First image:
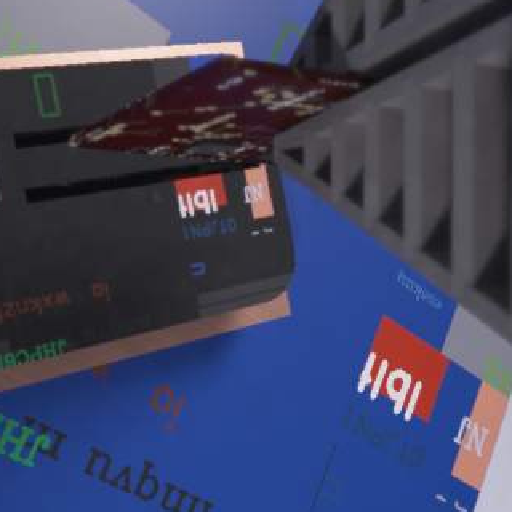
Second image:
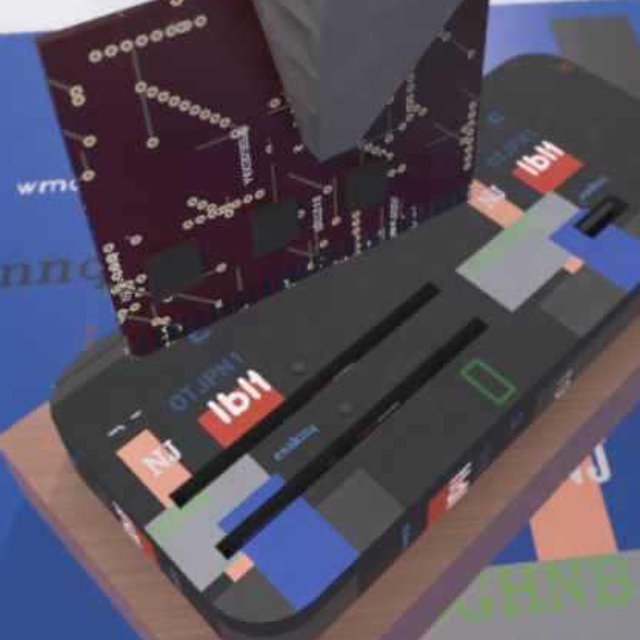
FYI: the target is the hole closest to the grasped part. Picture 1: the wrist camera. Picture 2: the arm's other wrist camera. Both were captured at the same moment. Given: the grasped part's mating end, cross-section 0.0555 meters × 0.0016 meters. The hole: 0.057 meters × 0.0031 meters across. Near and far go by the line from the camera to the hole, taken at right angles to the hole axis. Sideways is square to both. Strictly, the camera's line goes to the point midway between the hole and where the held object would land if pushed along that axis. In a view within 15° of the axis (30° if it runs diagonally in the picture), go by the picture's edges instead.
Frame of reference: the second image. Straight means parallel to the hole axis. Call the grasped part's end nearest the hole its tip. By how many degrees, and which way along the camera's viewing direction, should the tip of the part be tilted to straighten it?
2° away from the camera
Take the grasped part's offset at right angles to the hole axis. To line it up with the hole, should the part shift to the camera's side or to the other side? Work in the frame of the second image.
the camera's side
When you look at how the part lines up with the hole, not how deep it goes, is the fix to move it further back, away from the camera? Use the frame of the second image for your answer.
No
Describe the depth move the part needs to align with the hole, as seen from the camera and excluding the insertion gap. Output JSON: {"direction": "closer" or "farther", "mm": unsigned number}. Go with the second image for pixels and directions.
{"direction": "closer", "mm": 1.1}
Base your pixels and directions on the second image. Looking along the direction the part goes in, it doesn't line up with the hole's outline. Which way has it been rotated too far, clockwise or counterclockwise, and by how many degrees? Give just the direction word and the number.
clockwise 12
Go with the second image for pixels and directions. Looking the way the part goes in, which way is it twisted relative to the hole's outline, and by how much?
Clockwise, 12°
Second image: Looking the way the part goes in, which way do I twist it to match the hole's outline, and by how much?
Counterclockwise, 12°
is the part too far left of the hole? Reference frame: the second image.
no
